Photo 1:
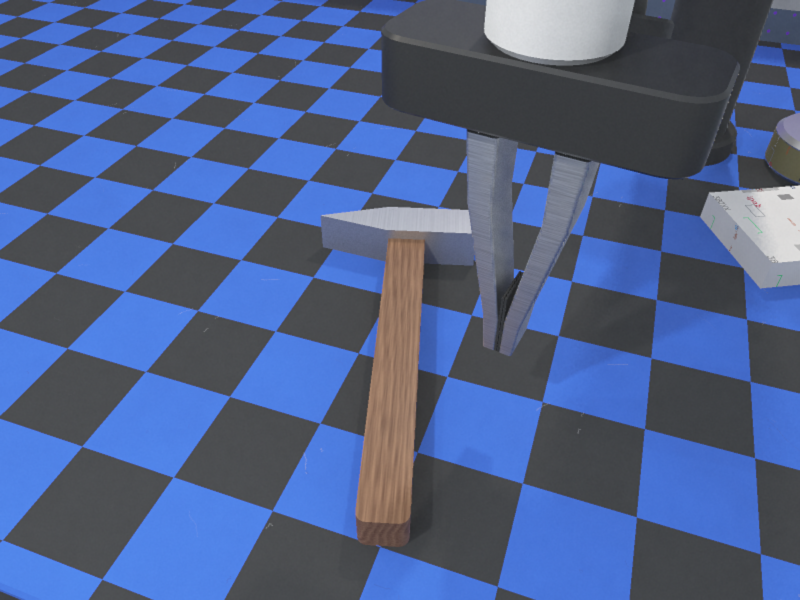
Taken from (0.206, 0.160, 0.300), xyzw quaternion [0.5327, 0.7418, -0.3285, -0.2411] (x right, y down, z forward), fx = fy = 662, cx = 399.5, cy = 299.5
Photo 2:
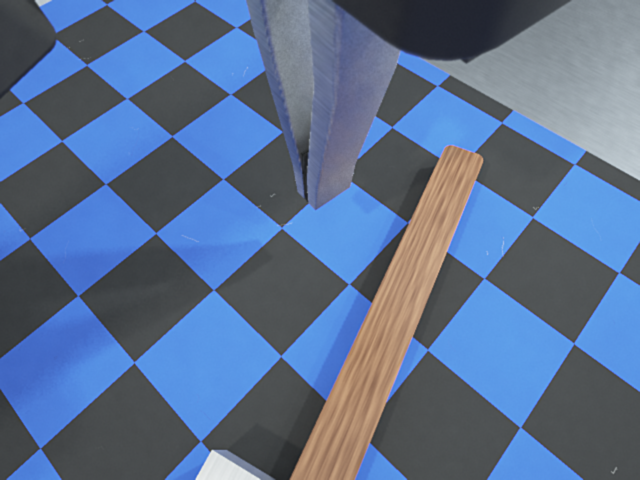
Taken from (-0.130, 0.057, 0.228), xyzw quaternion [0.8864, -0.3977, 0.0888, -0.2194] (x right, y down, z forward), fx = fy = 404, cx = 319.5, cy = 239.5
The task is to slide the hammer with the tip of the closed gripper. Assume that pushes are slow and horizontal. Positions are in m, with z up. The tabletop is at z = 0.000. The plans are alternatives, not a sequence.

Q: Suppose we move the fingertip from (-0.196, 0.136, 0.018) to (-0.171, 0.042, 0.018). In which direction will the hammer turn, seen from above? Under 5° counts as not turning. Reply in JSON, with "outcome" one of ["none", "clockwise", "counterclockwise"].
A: {"outcome": "counterclockwise"}

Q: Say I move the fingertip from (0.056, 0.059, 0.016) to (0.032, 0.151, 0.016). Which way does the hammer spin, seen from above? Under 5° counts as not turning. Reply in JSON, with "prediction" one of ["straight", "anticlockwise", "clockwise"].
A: {"prediction": "anticlockwise"}

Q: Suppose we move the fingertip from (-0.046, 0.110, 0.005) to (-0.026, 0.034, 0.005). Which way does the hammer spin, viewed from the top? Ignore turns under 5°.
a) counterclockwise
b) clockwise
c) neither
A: b
